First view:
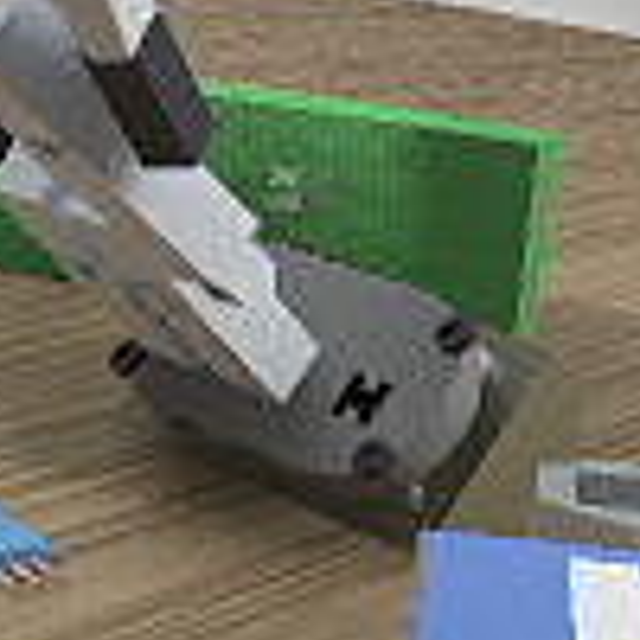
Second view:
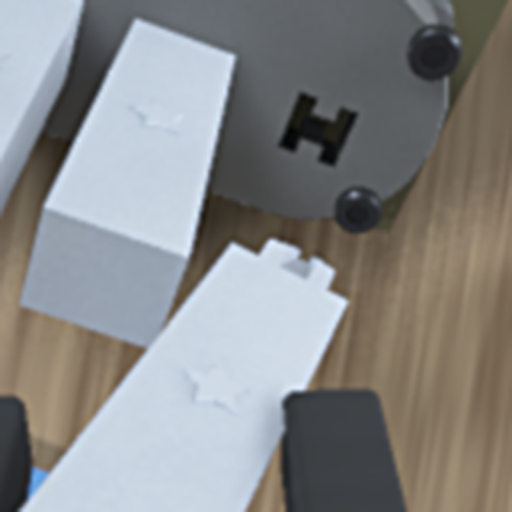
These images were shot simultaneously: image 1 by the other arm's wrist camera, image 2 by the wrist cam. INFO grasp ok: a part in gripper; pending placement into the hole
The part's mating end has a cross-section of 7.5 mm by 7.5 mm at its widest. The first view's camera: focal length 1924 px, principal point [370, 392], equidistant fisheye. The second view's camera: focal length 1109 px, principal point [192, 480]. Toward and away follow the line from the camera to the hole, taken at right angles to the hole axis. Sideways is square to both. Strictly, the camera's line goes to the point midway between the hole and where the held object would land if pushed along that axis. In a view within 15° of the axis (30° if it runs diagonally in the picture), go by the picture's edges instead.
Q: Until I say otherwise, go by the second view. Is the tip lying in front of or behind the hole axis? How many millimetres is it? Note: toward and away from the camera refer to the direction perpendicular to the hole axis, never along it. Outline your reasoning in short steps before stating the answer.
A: The second view: tip at [300, 266], hole at [317, 130]
The first view: tip at [262, 300], hole at [361, 399]
Let g be the gap along the axis, d the offset away from the second view's camera, and s the offset to the right in the second view
s ≈ -0.1 mm
In the second view it looks 14.2 mm out along the axis: 0.44 g + 0.9 d = 14.2
In the first view it looks 19.2 mm out along the axis: 0.69 g - 0.43 d - 0.58 s = 19.2
Solving: g = 28.8 mm, d = 1.7 mm
Answer: 1.7 mm behind

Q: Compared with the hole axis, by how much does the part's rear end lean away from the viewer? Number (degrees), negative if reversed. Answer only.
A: -4

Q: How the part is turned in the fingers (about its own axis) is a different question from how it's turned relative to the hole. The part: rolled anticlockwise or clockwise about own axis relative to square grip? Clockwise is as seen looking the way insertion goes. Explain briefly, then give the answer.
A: Across its tip, its midline runs from [287, 259] to [314, 272]
Square in the fingers, that would run from [286, 263] to [315, 268]
So it's rolled about 20° clockwise
Answer: clockwise

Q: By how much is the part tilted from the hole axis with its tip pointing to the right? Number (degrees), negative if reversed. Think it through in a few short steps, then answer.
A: Tip at [300, 266]
30 mm back along its center line: [208, 415]
If it were straight, that would be at [279, 448]
The difference has a component of 73.7 px to the left
At about 11.2 px/mm, that's 73.7 / 11.2 = 6.6 mm
Its rear end leans asin(6.6 / 30) = 13° that way, so its tip points to the right
Answer: 13
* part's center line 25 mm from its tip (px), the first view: [144, 185]
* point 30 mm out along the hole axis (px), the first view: [263, 285]
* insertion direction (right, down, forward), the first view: [0.45, 0.53, 0.72]
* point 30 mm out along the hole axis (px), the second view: [302, 257]
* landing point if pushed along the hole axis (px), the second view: [315, 143]
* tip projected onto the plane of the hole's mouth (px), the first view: [357, 409]
